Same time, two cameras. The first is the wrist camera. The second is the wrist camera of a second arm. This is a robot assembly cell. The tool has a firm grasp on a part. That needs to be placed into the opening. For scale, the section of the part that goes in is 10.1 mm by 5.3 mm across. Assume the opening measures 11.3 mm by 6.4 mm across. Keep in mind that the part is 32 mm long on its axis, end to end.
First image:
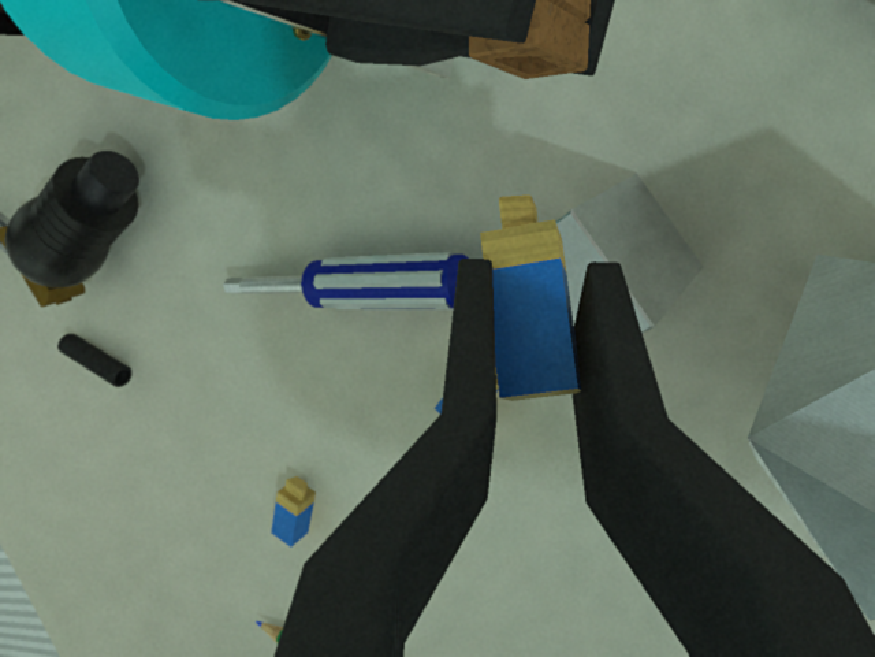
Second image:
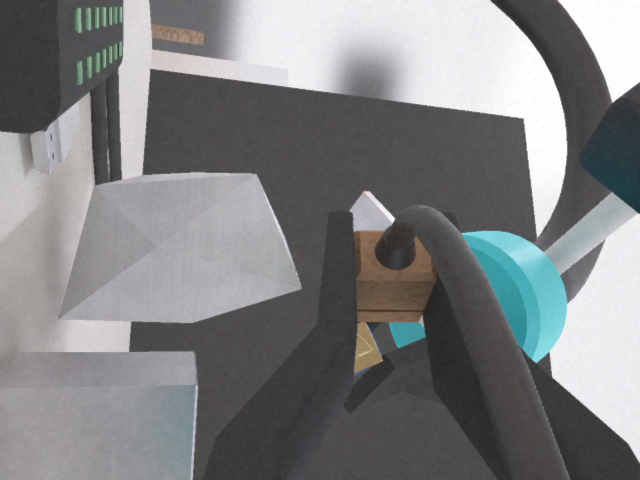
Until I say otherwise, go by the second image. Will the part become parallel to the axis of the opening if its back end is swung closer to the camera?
Yes
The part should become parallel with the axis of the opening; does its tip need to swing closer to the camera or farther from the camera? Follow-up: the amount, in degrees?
17 degrees farther
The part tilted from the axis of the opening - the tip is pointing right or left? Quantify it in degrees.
5 degrees left
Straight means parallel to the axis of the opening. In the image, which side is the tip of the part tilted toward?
Left
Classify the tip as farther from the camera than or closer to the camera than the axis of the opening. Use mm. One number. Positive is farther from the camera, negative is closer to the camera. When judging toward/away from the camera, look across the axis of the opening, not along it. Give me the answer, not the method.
-6.6
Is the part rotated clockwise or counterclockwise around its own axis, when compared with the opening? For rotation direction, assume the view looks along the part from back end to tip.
Clockwise
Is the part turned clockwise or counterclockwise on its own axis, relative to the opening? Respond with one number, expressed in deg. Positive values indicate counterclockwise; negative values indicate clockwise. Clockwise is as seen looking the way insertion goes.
-23
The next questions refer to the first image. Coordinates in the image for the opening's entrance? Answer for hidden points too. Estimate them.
(529, 64)
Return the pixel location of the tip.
(518, 203)
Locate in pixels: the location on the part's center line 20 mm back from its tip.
(533, 320)
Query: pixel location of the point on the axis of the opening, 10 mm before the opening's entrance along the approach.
(526, 132)
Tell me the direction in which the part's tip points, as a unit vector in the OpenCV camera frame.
[-0.10, -0.98, 0.16]
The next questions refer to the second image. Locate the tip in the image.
(351, 348)
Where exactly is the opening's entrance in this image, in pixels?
(383, 300)
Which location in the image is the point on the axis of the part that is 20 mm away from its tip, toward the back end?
(357, 351)
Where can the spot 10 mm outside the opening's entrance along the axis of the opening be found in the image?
(379, 315)
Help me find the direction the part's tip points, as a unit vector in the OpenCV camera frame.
[-0.15, -0.26, -0.95]
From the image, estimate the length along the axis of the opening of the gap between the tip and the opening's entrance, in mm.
20.2
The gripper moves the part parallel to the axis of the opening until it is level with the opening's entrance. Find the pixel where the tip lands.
(355, 320)
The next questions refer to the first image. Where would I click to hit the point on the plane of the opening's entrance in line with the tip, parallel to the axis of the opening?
(523, 78)
